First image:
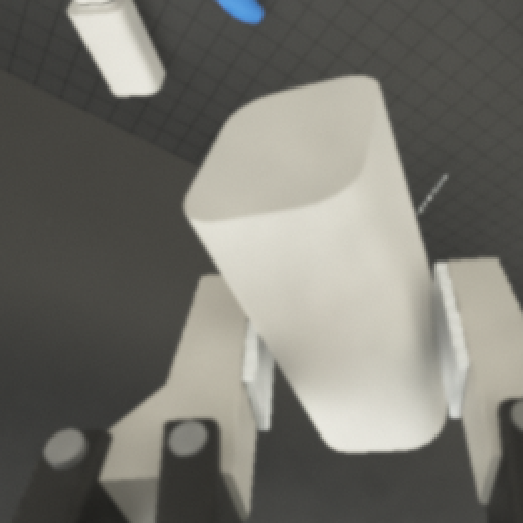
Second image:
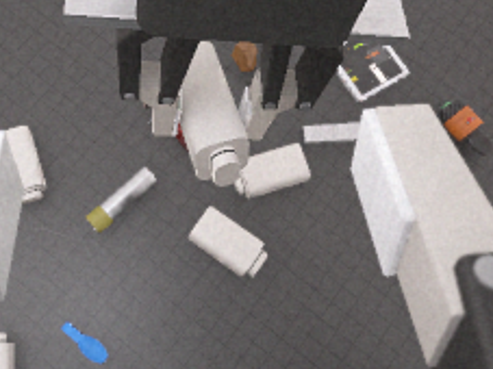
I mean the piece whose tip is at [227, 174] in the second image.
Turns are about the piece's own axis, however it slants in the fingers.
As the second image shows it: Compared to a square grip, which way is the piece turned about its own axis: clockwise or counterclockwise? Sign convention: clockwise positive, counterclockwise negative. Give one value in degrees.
-10
